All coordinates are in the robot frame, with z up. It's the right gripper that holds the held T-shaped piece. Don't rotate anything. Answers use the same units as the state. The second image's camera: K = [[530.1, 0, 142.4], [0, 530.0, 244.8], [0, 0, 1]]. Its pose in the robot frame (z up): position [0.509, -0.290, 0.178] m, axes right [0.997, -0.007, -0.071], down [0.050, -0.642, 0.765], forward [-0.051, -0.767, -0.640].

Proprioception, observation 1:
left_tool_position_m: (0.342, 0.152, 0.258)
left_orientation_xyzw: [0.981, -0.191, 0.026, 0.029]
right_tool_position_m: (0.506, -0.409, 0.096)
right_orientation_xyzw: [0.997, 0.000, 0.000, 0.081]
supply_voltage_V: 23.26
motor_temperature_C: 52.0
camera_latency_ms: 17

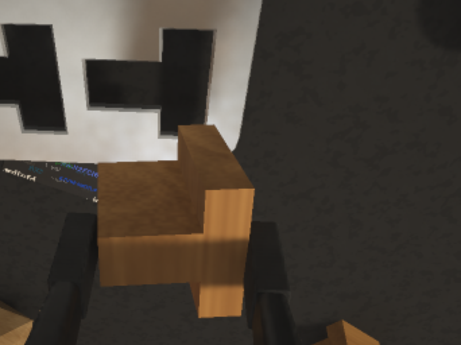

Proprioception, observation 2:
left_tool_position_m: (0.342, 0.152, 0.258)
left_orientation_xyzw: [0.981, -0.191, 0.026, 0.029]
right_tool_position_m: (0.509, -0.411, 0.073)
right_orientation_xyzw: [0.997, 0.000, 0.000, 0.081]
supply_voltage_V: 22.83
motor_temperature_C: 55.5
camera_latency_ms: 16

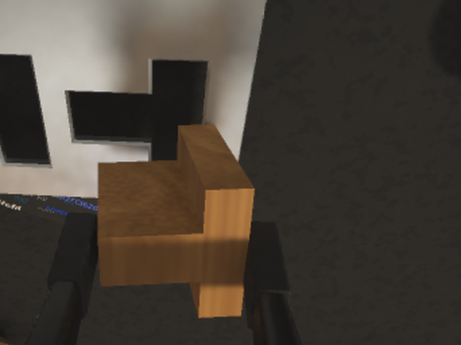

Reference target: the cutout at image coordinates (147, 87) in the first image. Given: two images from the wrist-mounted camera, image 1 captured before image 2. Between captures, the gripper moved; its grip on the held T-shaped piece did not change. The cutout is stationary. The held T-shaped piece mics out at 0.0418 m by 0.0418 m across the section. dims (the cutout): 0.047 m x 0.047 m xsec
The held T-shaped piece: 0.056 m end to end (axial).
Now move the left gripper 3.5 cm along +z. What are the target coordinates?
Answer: (0.342, 0.152, 0.293)
